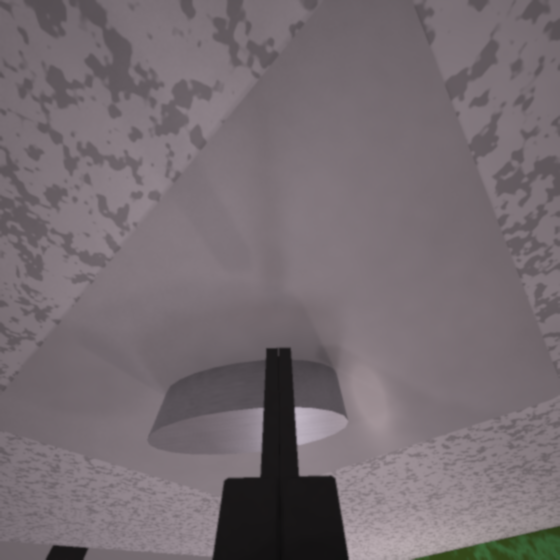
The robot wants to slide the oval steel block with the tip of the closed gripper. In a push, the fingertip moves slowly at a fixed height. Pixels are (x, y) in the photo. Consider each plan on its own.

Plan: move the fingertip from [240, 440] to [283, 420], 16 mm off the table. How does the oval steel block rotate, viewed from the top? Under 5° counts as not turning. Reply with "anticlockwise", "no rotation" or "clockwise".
anticlockwise

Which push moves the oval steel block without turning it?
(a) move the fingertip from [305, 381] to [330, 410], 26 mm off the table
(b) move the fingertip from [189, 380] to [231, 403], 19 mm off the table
(b)

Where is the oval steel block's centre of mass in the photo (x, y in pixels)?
[246, 407]
